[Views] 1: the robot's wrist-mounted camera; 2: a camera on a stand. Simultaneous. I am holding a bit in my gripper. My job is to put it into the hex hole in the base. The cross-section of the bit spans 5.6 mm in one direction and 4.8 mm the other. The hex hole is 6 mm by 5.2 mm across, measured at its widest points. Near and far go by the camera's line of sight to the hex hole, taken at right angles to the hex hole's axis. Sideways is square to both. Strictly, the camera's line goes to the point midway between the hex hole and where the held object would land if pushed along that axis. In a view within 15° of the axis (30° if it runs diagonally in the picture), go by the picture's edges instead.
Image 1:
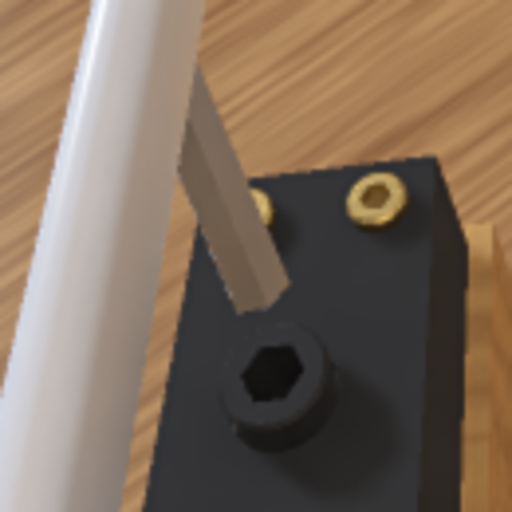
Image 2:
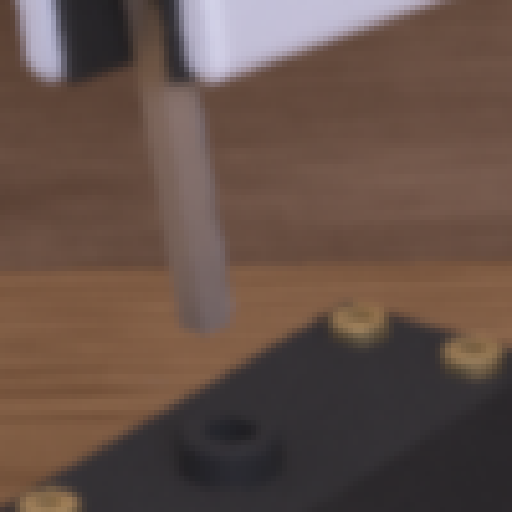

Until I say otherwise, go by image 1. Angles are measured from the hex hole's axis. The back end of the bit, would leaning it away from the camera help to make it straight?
No
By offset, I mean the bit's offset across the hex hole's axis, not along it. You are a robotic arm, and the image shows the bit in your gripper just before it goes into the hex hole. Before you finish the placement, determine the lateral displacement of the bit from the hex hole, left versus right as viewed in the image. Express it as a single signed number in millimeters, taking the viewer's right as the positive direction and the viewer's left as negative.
+2 mm
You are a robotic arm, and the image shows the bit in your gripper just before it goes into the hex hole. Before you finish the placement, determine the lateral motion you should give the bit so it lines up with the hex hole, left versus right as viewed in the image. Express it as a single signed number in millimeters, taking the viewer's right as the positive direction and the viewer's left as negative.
-2 mm
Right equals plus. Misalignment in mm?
2 mm
